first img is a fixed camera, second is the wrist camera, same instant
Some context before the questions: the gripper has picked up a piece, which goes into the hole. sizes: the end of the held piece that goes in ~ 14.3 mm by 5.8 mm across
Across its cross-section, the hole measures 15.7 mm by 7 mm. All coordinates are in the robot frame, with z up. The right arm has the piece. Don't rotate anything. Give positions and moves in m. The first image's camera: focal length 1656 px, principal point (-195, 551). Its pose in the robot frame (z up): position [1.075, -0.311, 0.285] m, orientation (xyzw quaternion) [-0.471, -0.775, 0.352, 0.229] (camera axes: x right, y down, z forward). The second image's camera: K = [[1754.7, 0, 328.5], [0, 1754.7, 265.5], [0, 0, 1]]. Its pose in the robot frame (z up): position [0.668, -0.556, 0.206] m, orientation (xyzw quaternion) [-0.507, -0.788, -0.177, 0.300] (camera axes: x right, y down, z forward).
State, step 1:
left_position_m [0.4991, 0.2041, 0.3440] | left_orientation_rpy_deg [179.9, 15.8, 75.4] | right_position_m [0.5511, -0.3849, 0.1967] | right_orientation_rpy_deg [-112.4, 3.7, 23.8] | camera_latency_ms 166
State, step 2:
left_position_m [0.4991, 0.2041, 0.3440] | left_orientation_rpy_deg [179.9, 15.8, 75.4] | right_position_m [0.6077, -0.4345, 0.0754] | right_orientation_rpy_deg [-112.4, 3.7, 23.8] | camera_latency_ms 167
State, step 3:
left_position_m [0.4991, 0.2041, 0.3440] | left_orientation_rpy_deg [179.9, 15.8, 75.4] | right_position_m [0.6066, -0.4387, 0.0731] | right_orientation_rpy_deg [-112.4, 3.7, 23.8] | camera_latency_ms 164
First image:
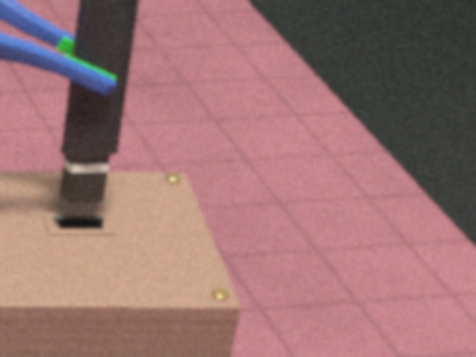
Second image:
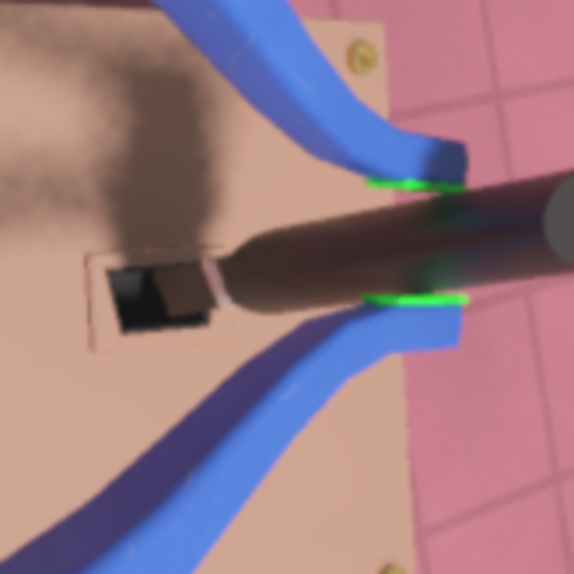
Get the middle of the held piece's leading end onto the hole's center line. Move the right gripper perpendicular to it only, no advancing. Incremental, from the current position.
[0.0017, 0.0003, 0.0000]
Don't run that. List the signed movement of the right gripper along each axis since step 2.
[-0.0011, -0.0042, -0.0023]
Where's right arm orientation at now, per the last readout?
[-112.4, 3.7, 23.8]
